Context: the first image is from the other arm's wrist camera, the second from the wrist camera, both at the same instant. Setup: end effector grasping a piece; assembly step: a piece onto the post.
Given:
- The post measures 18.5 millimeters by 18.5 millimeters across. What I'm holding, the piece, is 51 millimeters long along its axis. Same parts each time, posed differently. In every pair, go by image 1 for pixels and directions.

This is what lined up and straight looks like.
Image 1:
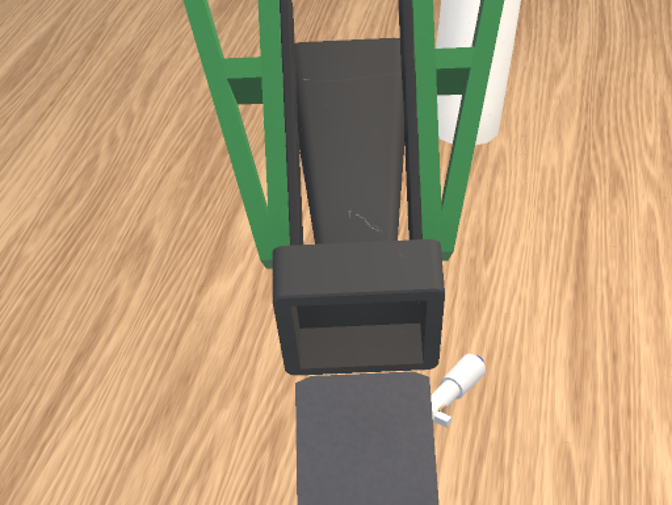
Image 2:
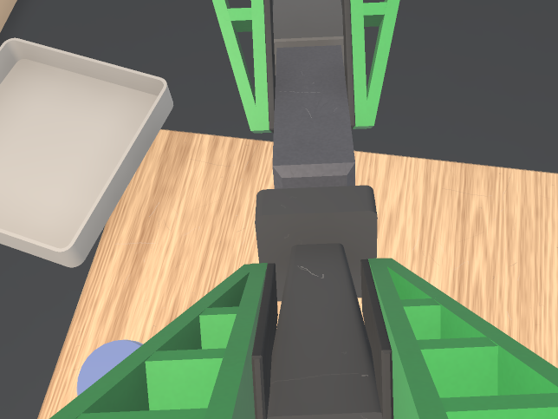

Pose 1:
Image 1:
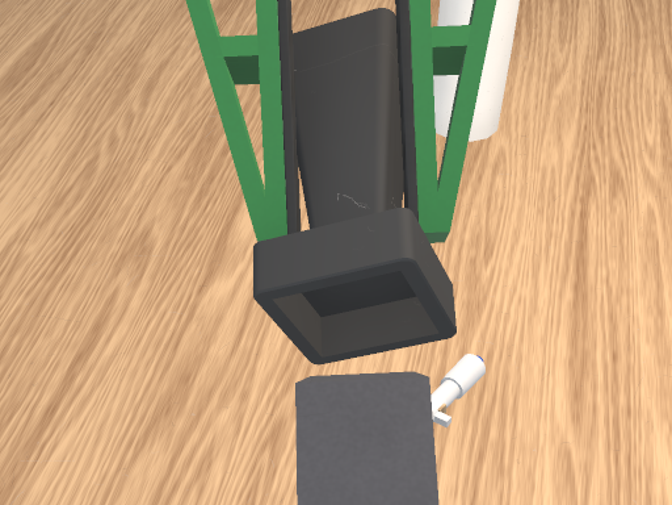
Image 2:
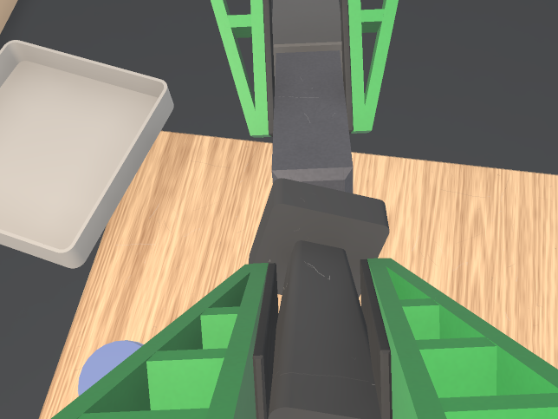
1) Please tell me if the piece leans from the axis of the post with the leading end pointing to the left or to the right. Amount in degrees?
0.0°
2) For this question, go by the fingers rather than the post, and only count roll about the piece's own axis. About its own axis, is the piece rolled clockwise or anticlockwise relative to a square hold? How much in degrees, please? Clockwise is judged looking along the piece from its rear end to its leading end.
Clockwise, 18.5°
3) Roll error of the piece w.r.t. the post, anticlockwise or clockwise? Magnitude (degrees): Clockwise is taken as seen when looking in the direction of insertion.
Clockwise, 18.5°
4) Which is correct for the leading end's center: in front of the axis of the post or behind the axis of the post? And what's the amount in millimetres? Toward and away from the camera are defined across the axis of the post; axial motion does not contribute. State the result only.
In front, 3 mm
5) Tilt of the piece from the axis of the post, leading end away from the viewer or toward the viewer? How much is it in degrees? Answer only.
0.0°
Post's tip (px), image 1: (363, 396)
